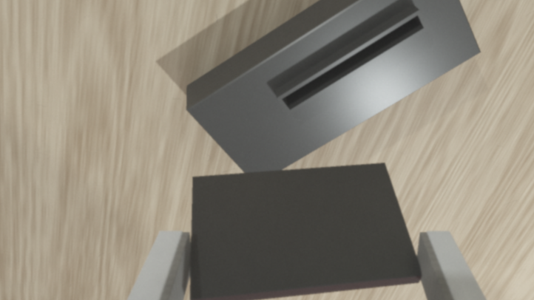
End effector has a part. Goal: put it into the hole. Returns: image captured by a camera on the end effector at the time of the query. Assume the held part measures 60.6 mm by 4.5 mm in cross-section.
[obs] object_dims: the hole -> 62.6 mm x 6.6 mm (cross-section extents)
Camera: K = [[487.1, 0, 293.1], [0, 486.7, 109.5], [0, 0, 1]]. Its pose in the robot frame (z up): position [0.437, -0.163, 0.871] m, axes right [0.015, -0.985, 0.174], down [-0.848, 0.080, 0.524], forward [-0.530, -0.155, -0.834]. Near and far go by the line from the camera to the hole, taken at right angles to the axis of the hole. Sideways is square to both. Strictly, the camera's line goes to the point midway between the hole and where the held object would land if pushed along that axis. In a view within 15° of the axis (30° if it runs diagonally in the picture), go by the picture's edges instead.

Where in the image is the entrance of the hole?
x=351, y=64
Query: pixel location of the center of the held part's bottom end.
x=290, y=173
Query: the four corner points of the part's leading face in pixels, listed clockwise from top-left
x=192, y=176, x=384, y=162, x=382, y=170, x=193, y=185
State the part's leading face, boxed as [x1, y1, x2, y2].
[192, 162, 384, 185]
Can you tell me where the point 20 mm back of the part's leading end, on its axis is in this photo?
x=299, y=228
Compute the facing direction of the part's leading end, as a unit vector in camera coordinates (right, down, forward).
[-0.13, -0.69, 0.71]
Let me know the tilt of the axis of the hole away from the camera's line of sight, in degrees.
31.5
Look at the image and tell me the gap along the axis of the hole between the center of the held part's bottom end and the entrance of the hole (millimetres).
50.2
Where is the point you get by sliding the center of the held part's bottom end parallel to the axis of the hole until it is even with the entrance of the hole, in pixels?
x=269, y=94
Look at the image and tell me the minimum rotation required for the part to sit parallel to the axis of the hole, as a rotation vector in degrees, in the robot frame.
[2, 12, 0]
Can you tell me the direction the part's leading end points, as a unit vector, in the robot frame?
[0.21, -0.04, -0.98]
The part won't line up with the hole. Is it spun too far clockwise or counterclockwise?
It's spun 31.8° too far clockwise.
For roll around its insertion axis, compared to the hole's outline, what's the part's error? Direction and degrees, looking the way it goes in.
Clockwise 31.8°
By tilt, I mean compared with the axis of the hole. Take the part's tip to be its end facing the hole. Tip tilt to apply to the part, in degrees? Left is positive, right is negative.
+6.6°
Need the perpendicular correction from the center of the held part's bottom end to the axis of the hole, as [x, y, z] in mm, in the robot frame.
[11.1, -33.2, 0.0]
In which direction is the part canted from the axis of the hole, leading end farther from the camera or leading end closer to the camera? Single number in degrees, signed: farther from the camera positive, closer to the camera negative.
-10.6
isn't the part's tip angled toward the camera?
yes
